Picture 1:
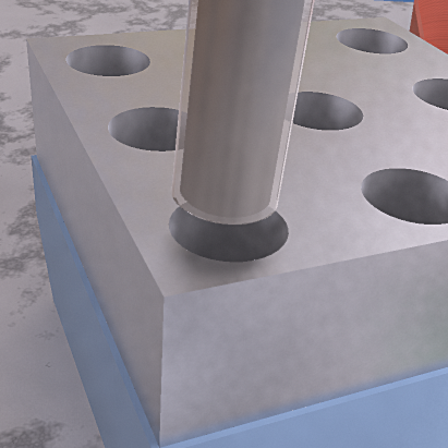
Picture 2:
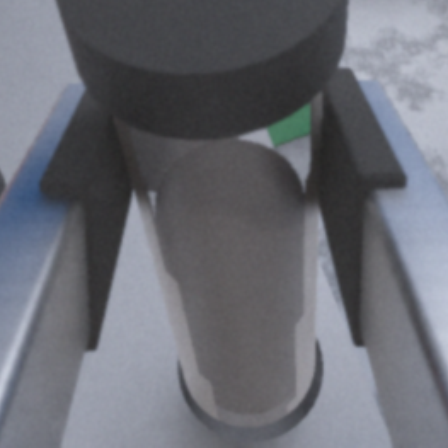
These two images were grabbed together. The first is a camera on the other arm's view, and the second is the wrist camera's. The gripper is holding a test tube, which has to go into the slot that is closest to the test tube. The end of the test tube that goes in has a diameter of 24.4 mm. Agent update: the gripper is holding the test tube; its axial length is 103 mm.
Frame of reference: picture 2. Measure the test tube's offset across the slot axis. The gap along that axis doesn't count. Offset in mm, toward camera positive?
1.6 mm
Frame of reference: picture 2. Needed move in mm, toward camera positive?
-1.6 mm
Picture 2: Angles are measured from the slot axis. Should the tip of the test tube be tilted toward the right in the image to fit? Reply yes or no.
no
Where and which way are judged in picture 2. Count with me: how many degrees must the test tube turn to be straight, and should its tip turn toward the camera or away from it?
3 degrees, away from the camera.
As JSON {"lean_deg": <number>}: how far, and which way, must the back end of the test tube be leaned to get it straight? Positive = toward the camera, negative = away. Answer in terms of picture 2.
{"lean_deg": 3}
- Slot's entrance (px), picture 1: (228, 226)
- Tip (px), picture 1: (224, 200)
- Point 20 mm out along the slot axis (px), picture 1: (235, 149)
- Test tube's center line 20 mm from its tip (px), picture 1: (235, 117)
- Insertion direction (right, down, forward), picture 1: [-0.08, 0.80, 0.59]
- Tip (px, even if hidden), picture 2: (248, 360)
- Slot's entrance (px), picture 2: (250, 364)
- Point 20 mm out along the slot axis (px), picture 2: (252, 326)
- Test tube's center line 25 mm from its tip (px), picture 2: (241, 301)
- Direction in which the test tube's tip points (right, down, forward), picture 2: [0.05, 0.66, 0.75]
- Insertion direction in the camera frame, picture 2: [-0.01, 0.62, 0.79]
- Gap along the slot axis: 6.8 mm
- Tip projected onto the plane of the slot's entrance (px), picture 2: (248, 372)
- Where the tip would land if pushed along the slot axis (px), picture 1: (222, 225)
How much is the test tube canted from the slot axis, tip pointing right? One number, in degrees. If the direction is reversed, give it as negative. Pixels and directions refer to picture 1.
-3
